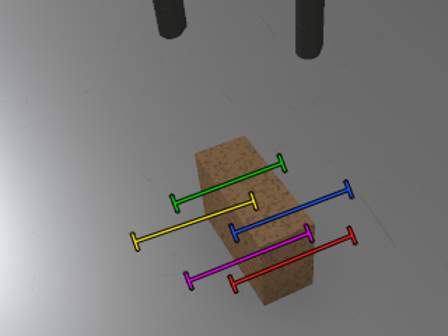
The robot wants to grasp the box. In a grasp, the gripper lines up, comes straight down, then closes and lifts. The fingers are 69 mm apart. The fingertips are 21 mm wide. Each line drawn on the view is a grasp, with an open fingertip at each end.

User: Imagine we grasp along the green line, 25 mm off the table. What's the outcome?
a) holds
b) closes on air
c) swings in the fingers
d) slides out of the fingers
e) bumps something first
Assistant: a
